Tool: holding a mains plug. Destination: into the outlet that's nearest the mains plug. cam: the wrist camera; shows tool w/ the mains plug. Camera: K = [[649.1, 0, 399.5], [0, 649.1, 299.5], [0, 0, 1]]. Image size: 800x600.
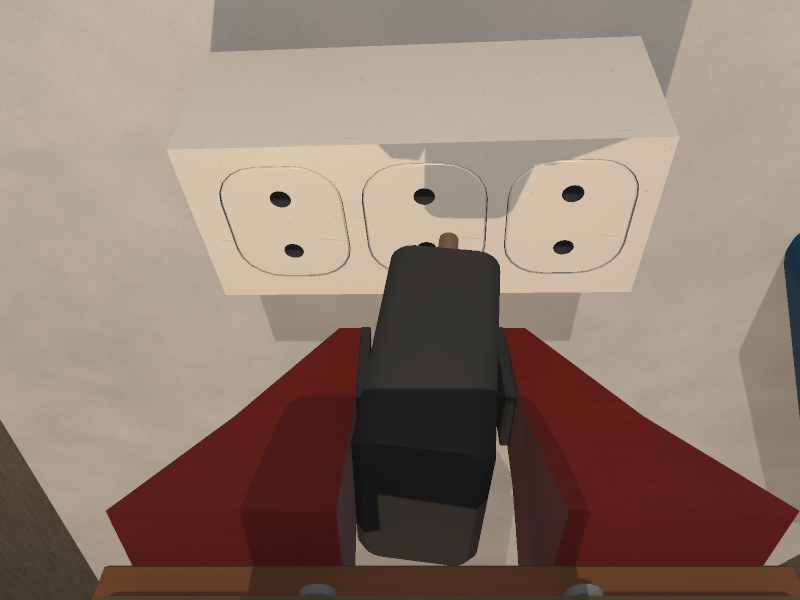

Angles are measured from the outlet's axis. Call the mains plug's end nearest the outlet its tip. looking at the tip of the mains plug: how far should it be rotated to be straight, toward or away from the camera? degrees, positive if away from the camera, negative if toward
-6°
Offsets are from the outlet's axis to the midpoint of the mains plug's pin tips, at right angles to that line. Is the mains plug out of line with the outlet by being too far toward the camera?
Yes
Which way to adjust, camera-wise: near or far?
Far.
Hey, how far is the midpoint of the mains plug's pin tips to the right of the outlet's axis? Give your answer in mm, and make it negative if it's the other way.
5.4
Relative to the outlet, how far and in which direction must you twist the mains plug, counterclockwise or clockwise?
Twist it 4° counterclockwise.
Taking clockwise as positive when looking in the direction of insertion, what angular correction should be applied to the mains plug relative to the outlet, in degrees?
-4°
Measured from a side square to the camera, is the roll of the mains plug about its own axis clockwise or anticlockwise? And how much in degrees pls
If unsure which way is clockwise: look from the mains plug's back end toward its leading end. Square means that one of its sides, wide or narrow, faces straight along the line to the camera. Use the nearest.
2° anticlockwise
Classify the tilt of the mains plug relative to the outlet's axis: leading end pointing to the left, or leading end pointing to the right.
right
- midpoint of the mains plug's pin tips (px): x=446, y=270
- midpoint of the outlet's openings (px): x=425, y=224
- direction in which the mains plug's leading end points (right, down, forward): [0.13, -0.68, 0.72]
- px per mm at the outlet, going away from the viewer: 2.8
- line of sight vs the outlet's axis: 43°
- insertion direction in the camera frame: [0.04, -0.76, 0.64]
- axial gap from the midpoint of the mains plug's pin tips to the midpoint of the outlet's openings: 22.6 mm
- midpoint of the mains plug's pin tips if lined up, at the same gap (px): x=423, y=287
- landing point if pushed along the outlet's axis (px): x=446, y=206
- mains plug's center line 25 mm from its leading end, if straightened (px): x=446, y=357
